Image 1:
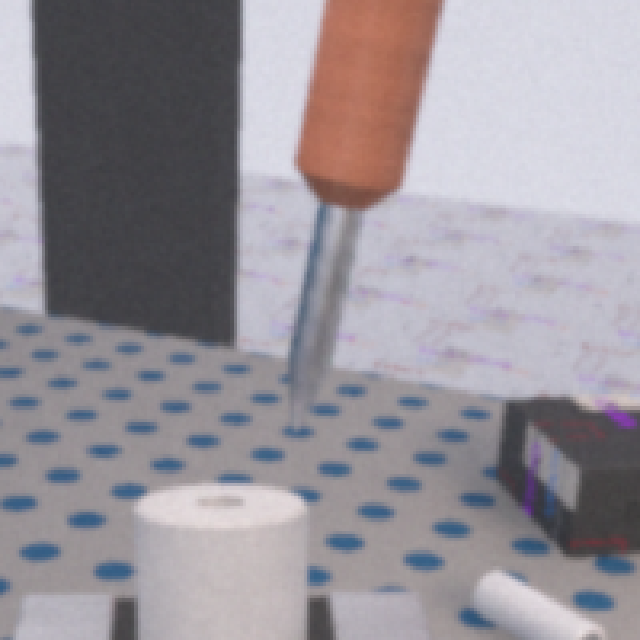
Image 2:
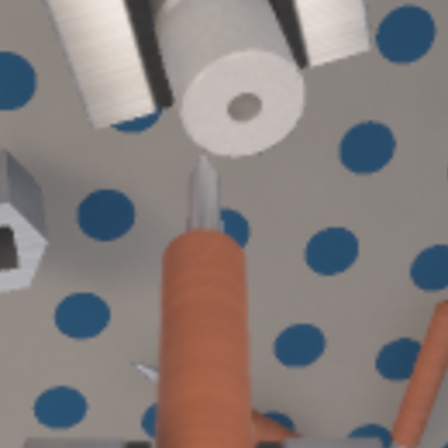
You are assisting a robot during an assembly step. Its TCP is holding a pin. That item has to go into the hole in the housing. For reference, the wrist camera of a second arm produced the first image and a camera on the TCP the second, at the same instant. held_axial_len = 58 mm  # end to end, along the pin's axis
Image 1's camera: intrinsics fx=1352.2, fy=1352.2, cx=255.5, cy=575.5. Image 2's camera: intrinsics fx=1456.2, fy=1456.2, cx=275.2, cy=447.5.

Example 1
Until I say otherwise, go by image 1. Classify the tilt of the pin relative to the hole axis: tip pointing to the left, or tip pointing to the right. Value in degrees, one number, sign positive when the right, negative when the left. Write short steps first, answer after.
Tip at (295, 428)
20 mm back along its center line: (353, 149)
If it were straight, that would be at (297, 142)
The difference has a component of 54.2 px to the right
At about 14.69 px/mm, that's 54.2 / 14.69 = 3.7 mm
Its tail end leans asin(3.7 / 20) = 11° that way, so its tip points to the left
Final answer: -11
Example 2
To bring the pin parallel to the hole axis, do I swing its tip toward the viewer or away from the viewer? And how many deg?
toward, 9°
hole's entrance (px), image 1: (221, 501)
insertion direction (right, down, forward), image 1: [0.00, 0.96, 0.27]
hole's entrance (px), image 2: (244, 107)
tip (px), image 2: (204, 156)
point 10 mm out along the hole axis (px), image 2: (268, 169)
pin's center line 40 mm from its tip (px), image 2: (204, 425)
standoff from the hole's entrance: 5.4 mm
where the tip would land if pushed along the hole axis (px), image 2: (192, 123)
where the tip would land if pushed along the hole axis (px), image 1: (295, 500)
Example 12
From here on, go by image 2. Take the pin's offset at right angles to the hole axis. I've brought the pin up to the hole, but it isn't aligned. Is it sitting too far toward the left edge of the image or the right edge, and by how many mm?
The left edge, 5.5 mm
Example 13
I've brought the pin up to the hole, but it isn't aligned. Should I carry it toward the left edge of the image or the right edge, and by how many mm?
The right edge, 5.5 mm
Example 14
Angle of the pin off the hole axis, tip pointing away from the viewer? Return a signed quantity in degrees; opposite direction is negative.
+11
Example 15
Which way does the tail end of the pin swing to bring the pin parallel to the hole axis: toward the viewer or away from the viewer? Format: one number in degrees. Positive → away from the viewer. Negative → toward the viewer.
+11
